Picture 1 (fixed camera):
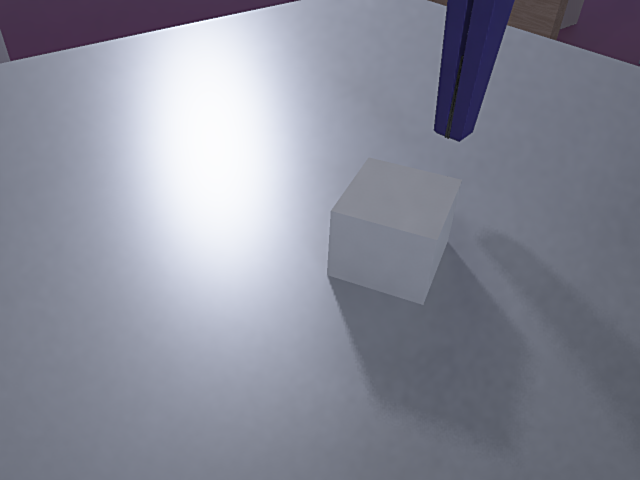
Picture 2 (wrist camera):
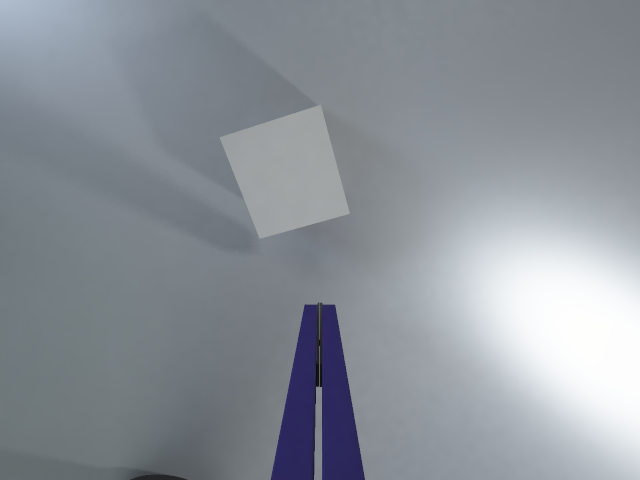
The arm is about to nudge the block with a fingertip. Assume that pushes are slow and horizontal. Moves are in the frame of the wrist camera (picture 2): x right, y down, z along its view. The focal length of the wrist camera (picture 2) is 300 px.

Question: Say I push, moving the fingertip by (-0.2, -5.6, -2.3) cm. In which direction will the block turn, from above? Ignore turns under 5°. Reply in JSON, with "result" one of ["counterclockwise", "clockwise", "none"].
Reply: {"result": "counterclockwise"}

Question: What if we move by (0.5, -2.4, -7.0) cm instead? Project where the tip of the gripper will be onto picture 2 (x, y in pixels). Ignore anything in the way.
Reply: (336, 288)

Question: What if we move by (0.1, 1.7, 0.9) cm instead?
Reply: (321, 340)

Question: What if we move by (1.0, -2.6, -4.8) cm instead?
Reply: (349, 272)
